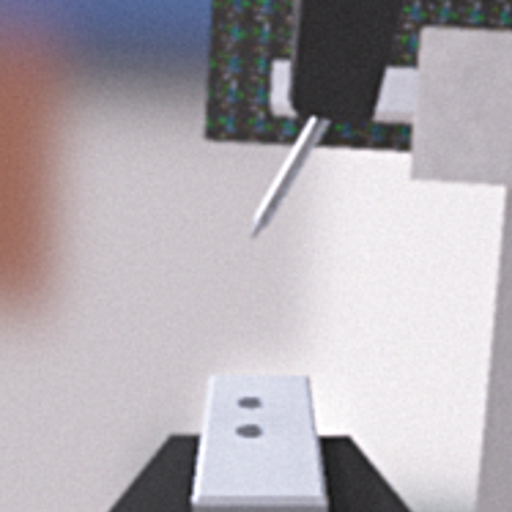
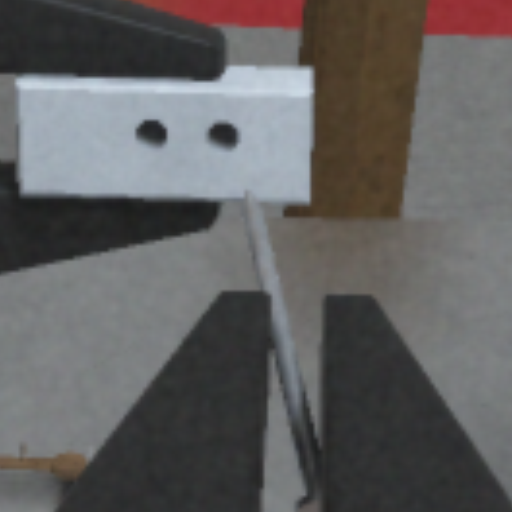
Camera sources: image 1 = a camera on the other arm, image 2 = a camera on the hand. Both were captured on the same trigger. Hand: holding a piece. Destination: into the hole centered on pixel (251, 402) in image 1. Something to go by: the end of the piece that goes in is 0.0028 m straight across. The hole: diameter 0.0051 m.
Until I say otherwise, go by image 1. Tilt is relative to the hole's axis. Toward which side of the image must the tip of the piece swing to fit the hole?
Right
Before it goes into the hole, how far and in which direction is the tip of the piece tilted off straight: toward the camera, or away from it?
14° toward the camera
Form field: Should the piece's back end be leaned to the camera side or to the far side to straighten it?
The back end should be leaned 14° to the camera side.
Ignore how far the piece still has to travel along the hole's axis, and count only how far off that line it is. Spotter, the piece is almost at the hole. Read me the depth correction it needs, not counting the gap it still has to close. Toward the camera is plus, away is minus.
+5 mm
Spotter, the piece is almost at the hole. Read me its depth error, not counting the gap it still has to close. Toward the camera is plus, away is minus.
-5 mm
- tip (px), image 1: (250, 239)
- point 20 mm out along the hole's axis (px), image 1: (250, 292)
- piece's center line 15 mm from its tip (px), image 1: (295, 162)
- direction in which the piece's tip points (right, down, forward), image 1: [-0.51, 0.86, 0.07]
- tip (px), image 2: (247, 188)
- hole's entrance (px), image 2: (223, 137)
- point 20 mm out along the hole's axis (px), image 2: (214, 172)
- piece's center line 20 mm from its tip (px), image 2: (273, 303)
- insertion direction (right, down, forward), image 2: [0.03, -0.27, 0.96]
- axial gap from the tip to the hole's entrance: 28 mm
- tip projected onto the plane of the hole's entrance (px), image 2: (255, 137)
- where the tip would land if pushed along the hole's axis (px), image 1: (251, 391)
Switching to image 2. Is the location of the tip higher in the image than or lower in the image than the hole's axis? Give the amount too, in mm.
0 mm
